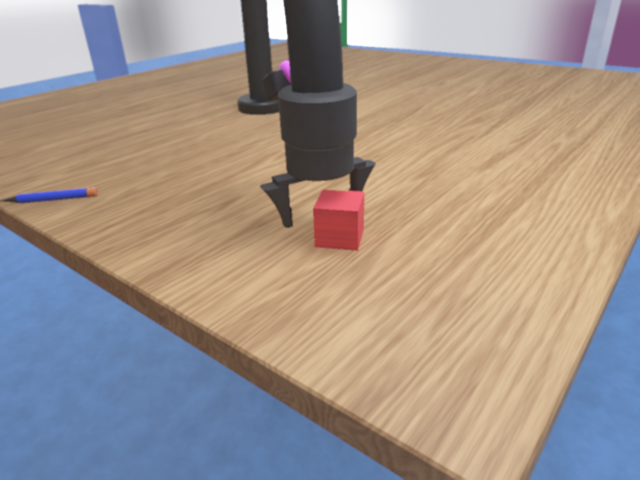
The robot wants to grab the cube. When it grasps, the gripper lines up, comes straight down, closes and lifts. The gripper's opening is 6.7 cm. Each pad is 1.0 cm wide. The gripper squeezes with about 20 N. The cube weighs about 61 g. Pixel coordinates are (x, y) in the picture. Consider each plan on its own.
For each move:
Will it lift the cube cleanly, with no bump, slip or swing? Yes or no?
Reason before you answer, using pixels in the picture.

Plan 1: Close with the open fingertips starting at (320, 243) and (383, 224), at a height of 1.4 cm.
Way in: clear.
The fingers overlap it by 2.7 cm from their tips.
They meet a corner or a slope.
That's too steep for friction to hold.
Answer: No

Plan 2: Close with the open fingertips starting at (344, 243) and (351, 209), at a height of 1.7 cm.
Way in: clear.
The fingers overlap it by 2.4 cm from their tips.
Width at the pads: 4.1 cm
Once gripped, the pads press on it about 5° from head-on.
Weight: about 61 g
Center of mass: (339, 219), 0.8 cm horizontally from the middle of where it's gripped
The pads can hold that.
Answer: Yes

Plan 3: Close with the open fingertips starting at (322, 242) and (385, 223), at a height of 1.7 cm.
Way in: clear.
The fingers overlap it by 2.3 cm from their tips.
They meet a corner or a slope.
That's too steep for friction to hold.
Answer: No
